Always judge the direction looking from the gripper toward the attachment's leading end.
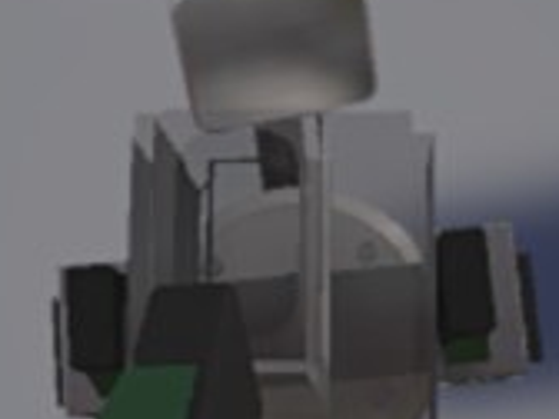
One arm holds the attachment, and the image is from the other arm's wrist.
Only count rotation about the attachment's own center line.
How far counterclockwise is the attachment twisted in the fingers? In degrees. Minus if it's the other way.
6
